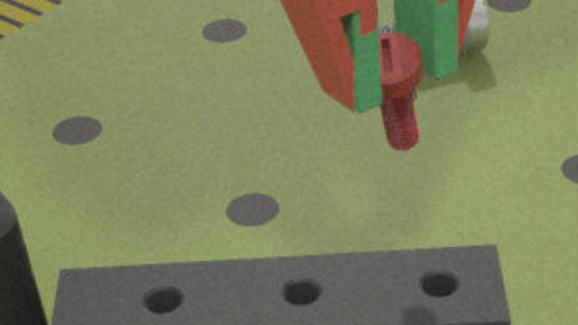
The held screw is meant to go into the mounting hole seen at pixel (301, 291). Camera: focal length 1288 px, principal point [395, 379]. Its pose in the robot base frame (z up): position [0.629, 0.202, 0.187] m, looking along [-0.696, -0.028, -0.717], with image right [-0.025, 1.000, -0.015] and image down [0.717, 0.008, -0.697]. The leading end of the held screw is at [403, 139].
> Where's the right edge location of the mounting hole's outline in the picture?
[319, 290]
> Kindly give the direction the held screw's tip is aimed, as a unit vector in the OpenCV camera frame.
[0.13, 0.48, 0.87]
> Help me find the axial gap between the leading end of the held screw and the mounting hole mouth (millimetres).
19.2 mm
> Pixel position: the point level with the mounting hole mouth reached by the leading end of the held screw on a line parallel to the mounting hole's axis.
[404, 222]
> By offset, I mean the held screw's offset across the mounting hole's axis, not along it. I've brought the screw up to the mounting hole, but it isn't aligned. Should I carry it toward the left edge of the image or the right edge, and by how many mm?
The left edge, 19.8 mm
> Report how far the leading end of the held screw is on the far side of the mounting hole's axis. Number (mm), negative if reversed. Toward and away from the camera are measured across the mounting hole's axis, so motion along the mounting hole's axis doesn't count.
+18.5
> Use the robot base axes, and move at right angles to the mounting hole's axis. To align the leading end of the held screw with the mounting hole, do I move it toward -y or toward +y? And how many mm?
-y, 18.3 mm
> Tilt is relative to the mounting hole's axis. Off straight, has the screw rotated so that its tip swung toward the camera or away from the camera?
Away from the camera
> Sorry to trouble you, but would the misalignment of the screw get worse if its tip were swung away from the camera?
Yes
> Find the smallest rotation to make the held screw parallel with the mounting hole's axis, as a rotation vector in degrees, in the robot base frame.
[-7, -15, 0]
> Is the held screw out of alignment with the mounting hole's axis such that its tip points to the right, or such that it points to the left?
Right
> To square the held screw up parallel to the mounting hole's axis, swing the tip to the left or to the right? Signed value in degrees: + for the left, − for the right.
+8
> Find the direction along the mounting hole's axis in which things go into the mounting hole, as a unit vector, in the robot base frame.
[0.00, 0.00, -1.00]
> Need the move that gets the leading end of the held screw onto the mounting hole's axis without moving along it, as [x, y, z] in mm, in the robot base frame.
[20.0, -18.3, 0.0]
